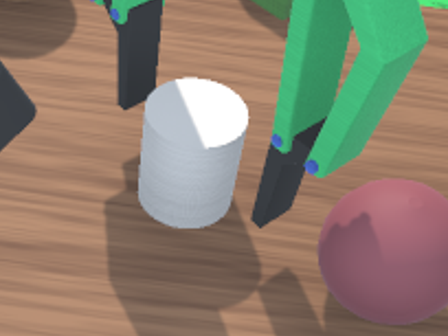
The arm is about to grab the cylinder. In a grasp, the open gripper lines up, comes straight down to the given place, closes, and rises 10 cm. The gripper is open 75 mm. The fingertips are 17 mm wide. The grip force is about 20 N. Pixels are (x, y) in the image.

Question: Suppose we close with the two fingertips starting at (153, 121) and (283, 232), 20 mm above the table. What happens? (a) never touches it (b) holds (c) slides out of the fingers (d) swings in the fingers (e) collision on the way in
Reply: b
